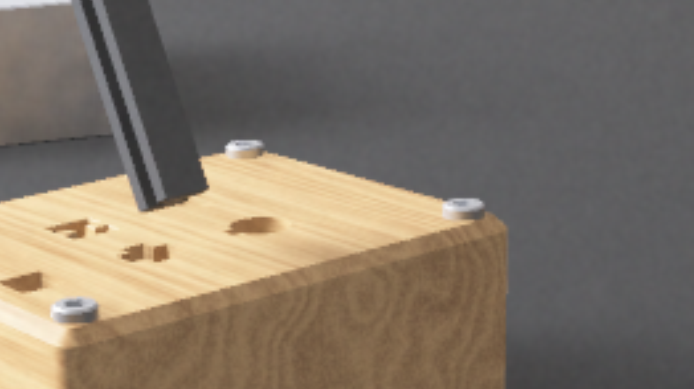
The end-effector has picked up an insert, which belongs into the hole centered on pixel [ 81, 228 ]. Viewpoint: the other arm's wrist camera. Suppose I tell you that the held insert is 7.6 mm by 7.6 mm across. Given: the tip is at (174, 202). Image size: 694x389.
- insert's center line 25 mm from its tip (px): (120, 35)
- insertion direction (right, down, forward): [0.05, 0.93, 0.35]
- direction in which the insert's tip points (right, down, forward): [0.31, 0.95, -0.03]
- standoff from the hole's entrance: 8.0 mm
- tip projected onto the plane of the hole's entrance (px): (176, 256)
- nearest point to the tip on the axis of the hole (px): (78, 176)
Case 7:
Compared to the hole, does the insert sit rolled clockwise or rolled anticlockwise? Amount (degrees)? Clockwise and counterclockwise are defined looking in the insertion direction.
anticlockwise, 1°
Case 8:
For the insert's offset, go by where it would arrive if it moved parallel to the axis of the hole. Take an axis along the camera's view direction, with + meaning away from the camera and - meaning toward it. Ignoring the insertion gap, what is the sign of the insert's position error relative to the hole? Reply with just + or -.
-
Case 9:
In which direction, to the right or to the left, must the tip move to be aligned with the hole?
left
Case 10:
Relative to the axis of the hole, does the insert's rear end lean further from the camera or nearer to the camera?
further
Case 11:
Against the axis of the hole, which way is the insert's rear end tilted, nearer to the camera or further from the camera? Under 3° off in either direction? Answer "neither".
further
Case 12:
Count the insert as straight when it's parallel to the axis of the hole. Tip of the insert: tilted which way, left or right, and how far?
15° to the right
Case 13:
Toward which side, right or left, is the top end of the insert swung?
left
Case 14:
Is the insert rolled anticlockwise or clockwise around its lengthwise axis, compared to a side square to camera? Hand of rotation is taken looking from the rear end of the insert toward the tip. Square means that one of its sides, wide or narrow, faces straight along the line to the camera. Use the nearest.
anticlockwise
